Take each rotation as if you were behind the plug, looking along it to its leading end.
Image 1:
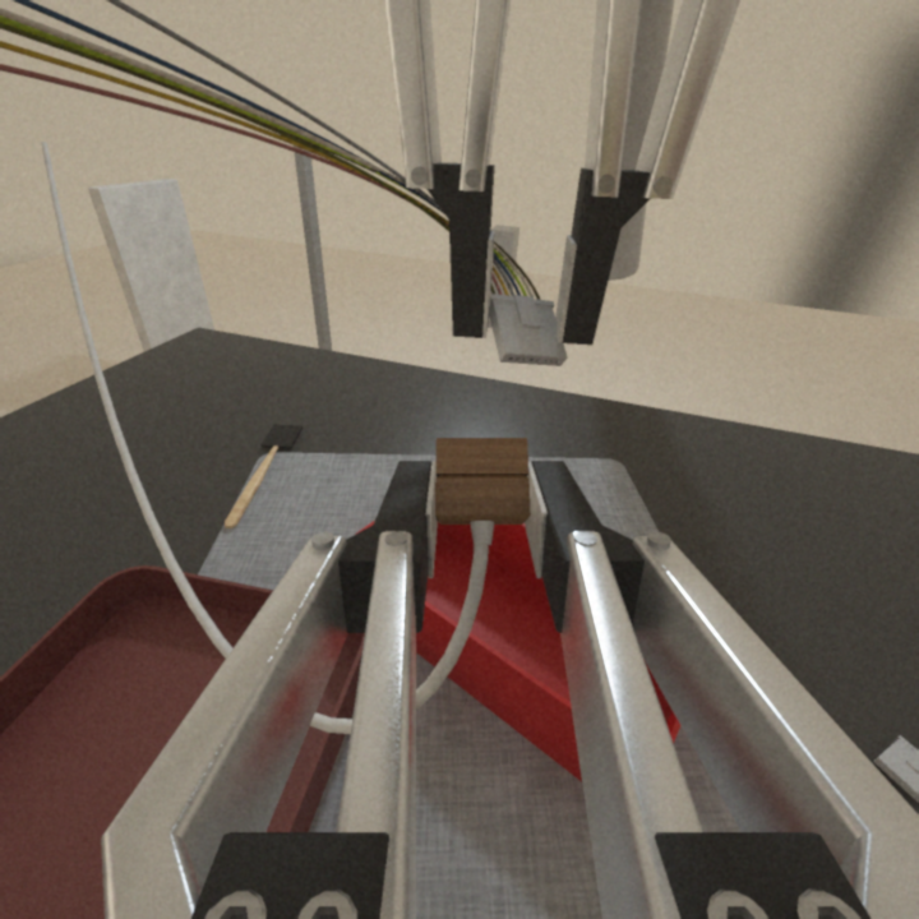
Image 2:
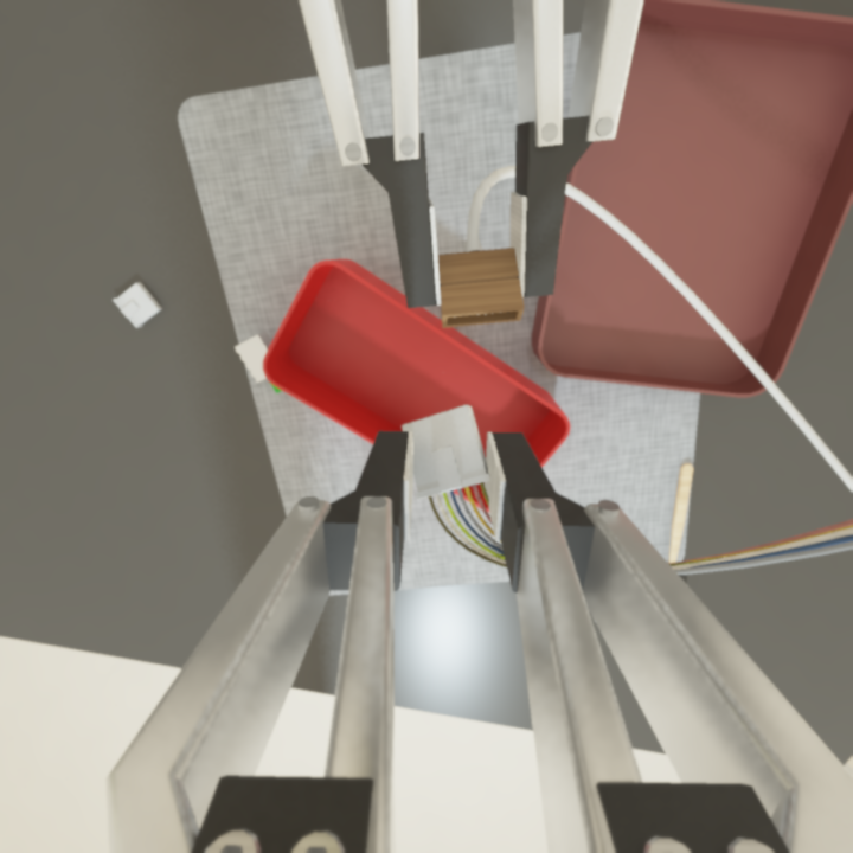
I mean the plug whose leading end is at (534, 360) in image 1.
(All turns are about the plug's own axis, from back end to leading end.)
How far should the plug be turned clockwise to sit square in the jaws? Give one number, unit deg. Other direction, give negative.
+20
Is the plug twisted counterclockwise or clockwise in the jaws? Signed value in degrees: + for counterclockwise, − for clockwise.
+20
